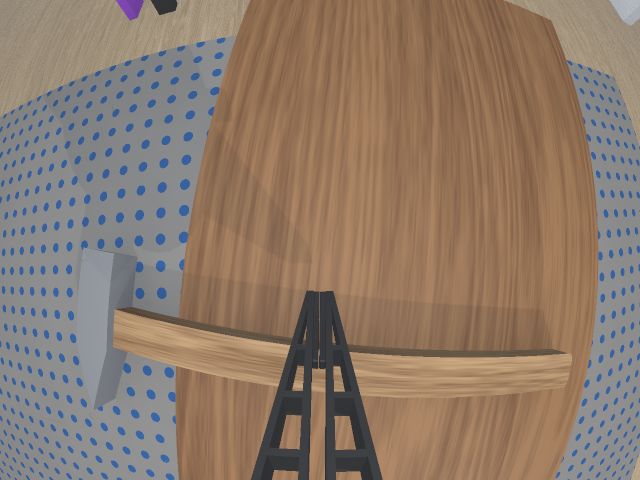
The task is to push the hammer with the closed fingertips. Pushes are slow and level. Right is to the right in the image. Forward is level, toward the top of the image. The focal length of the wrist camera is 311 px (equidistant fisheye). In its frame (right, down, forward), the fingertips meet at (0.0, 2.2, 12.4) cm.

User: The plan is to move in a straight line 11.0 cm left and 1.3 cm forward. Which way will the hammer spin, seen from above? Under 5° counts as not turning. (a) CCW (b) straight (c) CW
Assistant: a

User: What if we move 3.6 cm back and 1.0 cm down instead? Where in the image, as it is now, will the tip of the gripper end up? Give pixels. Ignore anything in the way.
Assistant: (319, 374)
